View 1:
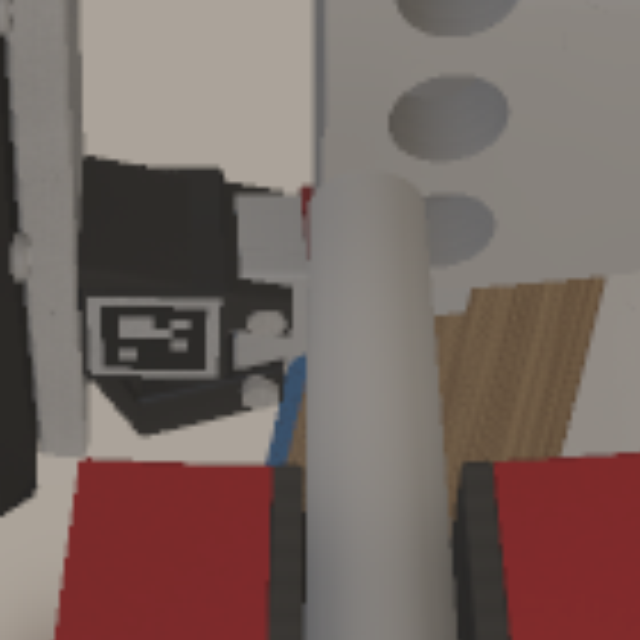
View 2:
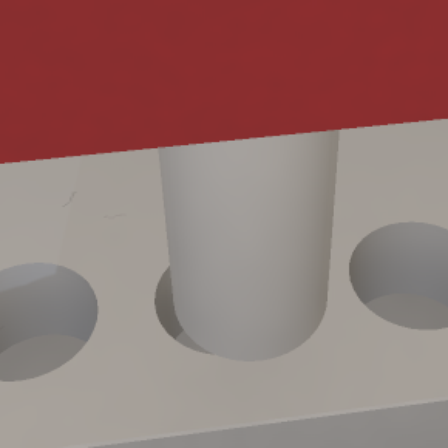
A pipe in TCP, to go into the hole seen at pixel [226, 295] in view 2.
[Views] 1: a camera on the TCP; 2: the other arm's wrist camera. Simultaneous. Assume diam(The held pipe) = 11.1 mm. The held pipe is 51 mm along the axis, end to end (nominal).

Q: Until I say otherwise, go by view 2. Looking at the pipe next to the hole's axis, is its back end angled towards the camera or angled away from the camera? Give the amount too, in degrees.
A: towards, 4°
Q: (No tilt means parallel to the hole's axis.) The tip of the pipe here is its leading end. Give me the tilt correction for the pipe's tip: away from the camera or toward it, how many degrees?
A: Toward the camera, 4°
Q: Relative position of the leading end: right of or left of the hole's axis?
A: right
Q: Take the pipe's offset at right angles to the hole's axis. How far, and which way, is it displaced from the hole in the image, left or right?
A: 1.9 mm right
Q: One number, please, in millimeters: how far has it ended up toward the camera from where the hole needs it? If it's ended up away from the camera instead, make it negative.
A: +9.1 mm
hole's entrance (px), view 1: (448, 119)
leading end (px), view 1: (366, 210)
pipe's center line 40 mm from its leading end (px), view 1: (379, 576)
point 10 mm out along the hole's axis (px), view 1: (462, 189)
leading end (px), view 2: (250, 293)
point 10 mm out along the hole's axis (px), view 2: (221, 213)
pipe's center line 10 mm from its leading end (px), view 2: (249, 200)
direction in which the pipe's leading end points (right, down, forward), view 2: [-0.01, 0.76, 0.65]
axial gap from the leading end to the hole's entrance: 11.0 mm
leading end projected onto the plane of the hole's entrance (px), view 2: (253, 385)
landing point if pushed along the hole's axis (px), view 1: (357, 132)
